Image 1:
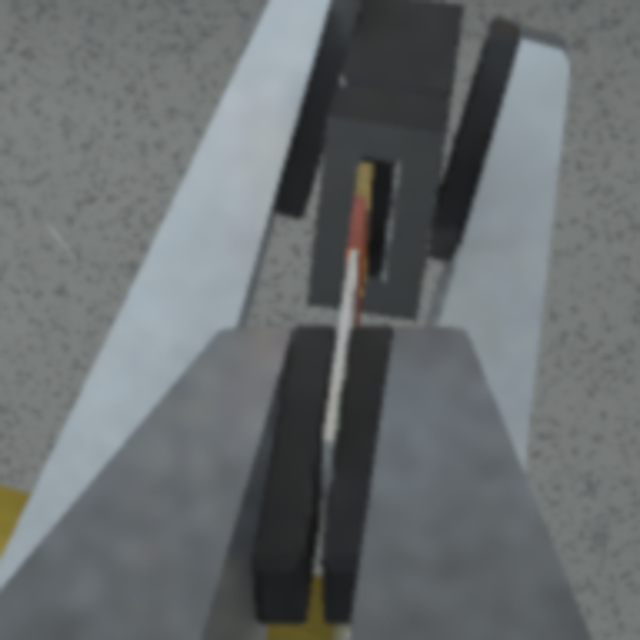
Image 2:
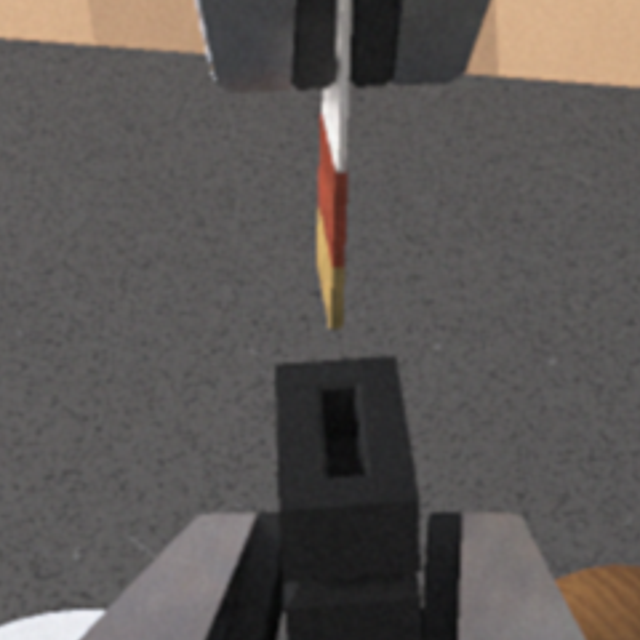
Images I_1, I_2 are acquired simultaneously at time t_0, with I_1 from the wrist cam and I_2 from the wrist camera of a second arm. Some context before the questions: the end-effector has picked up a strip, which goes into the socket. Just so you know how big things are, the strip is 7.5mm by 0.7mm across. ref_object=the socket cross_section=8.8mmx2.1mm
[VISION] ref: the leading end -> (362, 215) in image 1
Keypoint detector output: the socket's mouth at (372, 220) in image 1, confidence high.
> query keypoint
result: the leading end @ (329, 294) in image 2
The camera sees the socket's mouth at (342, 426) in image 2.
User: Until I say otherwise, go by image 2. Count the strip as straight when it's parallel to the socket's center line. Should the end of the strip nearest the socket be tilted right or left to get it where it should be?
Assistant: right

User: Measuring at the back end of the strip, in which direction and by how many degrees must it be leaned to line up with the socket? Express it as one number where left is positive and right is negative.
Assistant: +3.3°

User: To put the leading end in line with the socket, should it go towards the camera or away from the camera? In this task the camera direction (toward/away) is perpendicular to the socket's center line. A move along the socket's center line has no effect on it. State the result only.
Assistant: Towards

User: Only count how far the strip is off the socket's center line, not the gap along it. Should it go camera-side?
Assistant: Yes.

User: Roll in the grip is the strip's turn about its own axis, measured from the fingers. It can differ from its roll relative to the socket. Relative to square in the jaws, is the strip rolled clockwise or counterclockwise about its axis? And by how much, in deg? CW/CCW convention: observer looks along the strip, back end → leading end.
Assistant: Clockwise, 4.3°

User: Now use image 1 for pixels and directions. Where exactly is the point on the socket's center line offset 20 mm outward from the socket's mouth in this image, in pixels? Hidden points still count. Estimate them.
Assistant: (331, 396)

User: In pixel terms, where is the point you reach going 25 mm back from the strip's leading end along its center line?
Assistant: (328, 479)

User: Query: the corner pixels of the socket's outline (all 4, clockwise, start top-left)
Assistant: (364, 160), (395, 164), (381, 280), (350, 275)

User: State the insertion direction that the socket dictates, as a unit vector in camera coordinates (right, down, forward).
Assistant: [0.07, -0.31, 0.95]

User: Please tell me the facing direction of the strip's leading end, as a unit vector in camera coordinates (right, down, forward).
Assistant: [0.01, -0.35, 0.94]

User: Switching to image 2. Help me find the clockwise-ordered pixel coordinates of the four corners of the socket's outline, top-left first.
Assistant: (320, 385), (355, 383), (365, 472), (327, 475)

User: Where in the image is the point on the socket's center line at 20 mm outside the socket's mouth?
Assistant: (330, 112)

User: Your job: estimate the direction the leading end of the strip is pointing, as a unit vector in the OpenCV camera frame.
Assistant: [-0.07, 0.89, 0.45]

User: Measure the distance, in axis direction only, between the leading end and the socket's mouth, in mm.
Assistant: 6.6 mm

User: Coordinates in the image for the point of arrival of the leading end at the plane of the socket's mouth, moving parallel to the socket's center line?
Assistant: (333, 387)

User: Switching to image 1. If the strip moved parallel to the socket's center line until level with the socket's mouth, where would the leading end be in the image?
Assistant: (375, 166)
